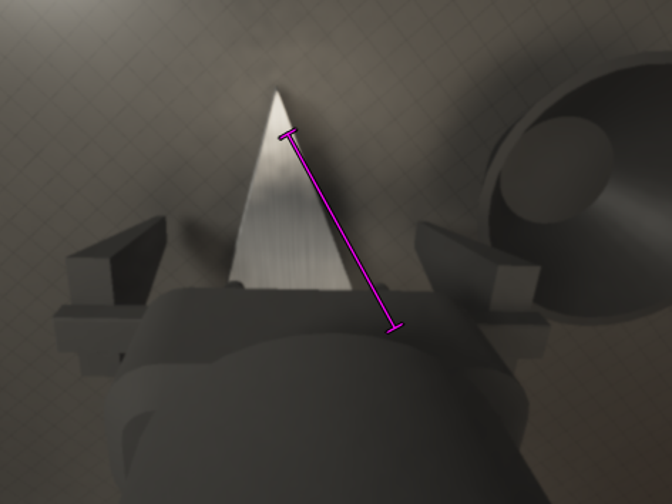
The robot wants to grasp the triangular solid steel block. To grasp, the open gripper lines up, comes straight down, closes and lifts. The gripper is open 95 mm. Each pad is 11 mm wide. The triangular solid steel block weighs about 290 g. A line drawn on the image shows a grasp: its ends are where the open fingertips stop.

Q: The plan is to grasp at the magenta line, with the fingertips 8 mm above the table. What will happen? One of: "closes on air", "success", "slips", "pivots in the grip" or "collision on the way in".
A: collision on the way in
